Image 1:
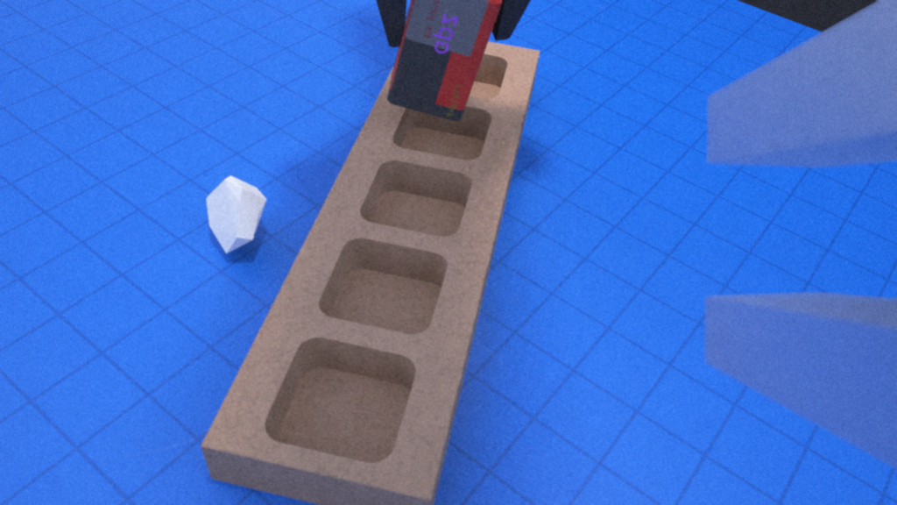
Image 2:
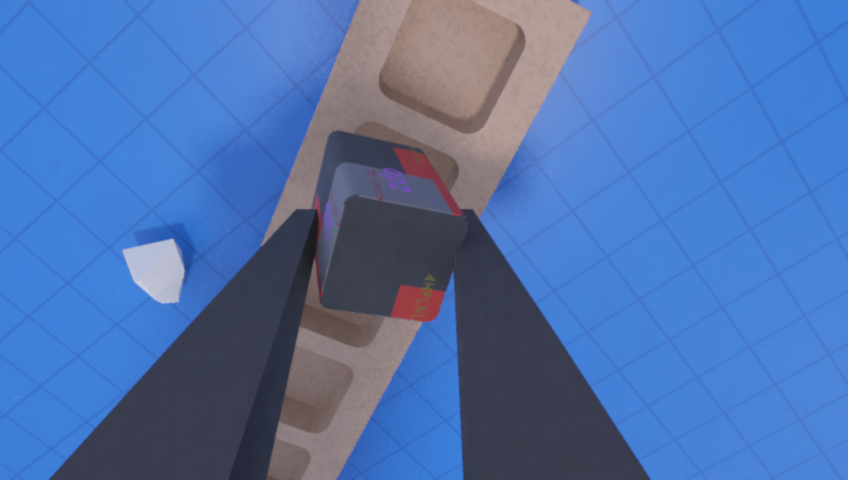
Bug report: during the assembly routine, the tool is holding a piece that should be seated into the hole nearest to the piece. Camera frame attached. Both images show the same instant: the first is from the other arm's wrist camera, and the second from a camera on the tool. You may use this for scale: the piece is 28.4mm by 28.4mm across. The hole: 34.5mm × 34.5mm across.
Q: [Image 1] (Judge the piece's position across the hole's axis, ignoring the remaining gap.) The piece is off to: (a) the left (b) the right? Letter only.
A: a
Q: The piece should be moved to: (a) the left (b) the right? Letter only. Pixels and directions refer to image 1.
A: b
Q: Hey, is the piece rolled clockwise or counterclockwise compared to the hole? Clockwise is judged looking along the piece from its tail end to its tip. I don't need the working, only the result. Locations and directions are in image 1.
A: Counterclockwise
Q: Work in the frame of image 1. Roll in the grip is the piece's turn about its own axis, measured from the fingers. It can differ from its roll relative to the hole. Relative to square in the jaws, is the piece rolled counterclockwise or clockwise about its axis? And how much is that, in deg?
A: Clockwise, 17°
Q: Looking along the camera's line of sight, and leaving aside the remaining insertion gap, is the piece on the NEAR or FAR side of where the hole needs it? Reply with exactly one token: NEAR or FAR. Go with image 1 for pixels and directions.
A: FAR
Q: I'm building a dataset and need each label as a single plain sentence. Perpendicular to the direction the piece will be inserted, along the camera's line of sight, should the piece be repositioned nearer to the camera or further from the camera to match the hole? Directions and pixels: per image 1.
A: It should be repositioned nearer to the camera.
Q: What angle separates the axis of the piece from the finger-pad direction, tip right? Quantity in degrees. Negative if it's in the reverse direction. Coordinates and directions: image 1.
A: -12
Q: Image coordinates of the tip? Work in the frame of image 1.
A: (426, 92)
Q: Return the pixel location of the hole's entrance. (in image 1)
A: (443, 127)
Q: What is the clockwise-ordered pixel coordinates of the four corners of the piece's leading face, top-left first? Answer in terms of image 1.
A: (394, 63), (463, 82), (460, 123), (386, 103)
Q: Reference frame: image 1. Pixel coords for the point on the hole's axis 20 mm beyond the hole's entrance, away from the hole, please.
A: (447, 83)
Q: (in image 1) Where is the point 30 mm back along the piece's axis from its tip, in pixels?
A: (447, 21)
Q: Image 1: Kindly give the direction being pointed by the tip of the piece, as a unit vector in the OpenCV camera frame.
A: [-0.27, 0.68, 0.68]
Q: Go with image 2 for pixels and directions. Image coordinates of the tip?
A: (367, 185)
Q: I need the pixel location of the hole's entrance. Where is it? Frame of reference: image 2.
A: (391, 188)
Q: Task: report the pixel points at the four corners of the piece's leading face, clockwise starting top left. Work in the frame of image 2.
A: (329, 127), (427, 149), (401, 237), (308, 221)
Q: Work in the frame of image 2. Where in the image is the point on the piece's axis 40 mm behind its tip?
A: (388, 247)
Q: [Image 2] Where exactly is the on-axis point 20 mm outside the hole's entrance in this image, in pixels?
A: (388, 212)
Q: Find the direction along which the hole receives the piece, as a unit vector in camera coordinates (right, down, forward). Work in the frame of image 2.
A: [-0.01, -0.42, 0.91]
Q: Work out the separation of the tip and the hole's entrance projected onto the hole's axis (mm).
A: 13 mm
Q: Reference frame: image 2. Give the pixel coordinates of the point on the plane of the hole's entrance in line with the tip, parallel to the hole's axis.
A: (370, 171)
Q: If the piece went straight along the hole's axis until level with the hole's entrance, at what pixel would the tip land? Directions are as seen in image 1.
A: (424, 120)
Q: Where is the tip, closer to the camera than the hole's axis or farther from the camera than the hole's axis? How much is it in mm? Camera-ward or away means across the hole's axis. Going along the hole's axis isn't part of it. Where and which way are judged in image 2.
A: Closer, 4 mm
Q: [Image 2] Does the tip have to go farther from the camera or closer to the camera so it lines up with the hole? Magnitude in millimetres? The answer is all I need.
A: Farther, 4 mm
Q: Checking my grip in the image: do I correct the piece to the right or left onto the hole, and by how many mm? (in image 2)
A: Right, 7 mm
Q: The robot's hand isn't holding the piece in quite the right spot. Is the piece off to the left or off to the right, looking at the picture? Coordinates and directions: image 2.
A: It's off to the left.
